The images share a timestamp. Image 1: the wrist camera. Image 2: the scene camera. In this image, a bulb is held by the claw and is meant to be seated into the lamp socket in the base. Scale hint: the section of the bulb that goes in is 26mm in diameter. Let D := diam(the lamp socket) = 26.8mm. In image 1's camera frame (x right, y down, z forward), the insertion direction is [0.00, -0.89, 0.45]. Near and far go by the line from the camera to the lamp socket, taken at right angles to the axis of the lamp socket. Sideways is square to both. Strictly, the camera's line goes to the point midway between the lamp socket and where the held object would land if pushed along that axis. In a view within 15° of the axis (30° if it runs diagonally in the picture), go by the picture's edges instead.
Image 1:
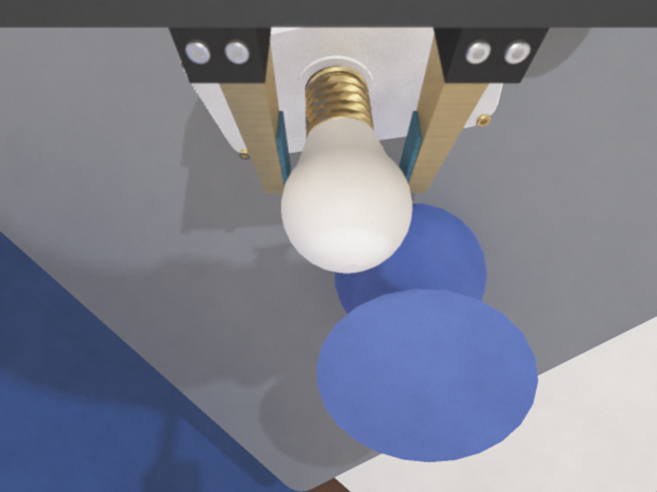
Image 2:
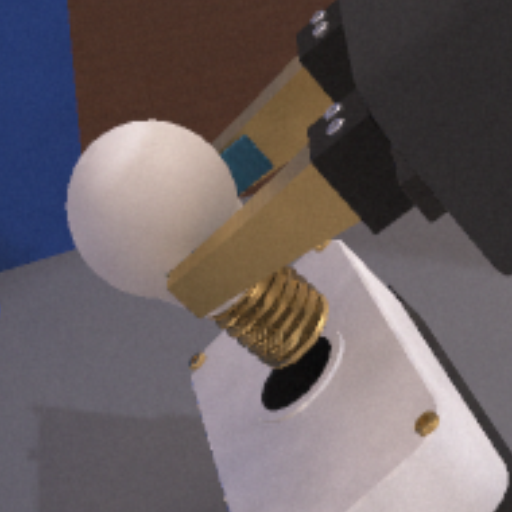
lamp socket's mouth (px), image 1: (335, 93)
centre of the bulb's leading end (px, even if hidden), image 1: (336, 91)
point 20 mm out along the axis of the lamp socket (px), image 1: (335, 127)
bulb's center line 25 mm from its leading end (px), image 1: (340, 141)
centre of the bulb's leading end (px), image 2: (297, 332)
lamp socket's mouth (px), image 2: (295, 373)
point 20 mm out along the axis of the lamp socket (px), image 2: (248, 329)
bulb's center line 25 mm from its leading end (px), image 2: (234, 278)
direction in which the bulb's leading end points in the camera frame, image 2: [0.66, 0.47, 0.58]
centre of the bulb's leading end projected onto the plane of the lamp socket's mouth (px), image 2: (320, 354)
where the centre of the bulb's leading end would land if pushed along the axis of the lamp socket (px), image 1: (336, 74)
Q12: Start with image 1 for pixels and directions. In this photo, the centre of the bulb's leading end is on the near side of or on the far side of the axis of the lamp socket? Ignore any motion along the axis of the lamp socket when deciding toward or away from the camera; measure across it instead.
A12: near side
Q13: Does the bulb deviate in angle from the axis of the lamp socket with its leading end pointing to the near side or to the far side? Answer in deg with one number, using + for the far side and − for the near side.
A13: -2.0
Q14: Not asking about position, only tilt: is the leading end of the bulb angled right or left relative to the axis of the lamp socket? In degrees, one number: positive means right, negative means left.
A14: -2.9
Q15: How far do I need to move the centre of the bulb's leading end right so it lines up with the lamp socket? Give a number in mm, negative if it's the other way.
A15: -0.4
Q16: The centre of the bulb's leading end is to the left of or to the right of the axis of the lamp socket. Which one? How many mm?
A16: right, 0.4 mm
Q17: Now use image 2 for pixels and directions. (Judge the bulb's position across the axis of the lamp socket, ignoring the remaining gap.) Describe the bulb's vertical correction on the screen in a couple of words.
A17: Move it down
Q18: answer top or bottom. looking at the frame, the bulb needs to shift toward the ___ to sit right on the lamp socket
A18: bottom
